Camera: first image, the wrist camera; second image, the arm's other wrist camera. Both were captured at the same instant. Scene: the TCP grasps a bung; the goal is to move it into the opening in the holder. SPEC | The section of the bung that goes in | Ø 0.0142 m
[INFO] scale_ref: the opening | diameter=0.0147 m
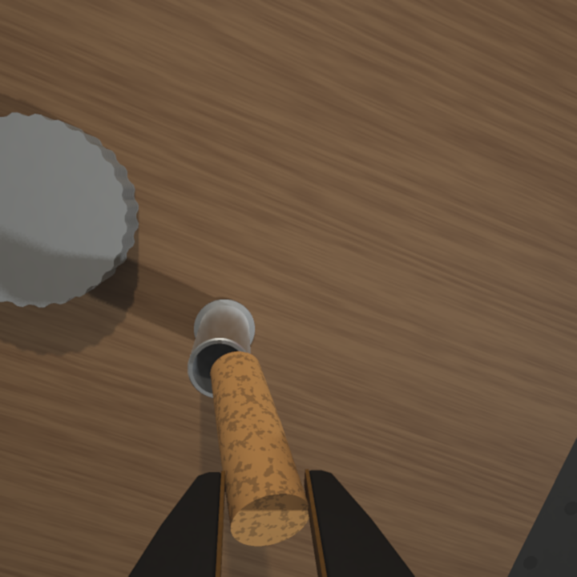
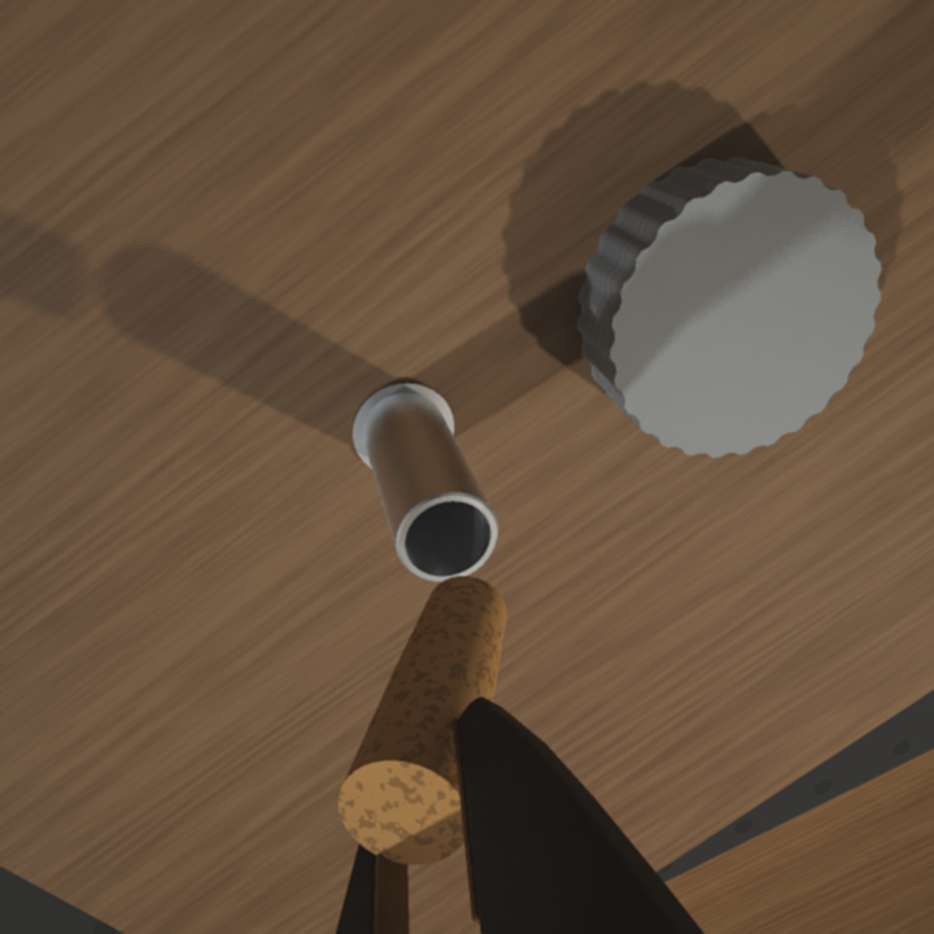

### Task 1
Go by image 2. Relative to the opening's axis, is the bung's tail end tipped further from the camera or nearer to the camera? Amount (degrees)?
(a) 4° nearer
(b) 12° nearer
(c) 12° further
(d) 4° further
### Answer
b
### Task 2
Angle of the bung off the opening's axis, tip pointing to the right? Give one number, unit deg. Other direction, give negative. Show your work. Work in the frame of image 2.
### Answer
Tip at (467, 610)
30 mm back along its center line: (426, 739)
If it were straight, that would be at (522, 751)
The difference has a component of 83.9 px to the left
At about 7.97 px/mm, that's 83.9 / 7.97 = 10.5 mm
Its tail end leans asin(10.5 / 30) = 20° that way, so its tip points to the right
Final answer: +20
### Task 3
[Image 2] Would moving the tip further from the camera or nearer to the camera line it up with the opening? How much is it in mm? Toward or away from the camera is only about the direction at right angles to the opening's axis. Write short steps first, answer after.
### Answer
Image 2: tip at (467, 610), opening at (448, 539)
Image 1: tip at (235, 371), opening at (219, 369)
Let g be the gap along the axis, d the offset away from image 2's camera, and s the offset to the right in image 2
s ≈ -1.5 mm
In image 2 it looks 11.4 mm out along the axis: 0.56 g + 0.83 d + 0.01 s = 11.4
In image 1 it looks 0.1 mm out along the axis: 0.32 g - 0.82 d - 0.47 s = 0.1
Solving: g = 12.2 mm, d = 5.5 mm
Final answer: 5.5 mm nearer
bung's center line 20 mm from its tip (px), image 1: (249, 430)
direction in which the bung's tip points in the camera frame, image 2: [0.17, -0.38, 0.91]
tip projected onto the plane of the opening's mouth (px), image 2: (450, 568)
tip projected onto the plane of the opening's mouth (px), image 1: (236, 356)
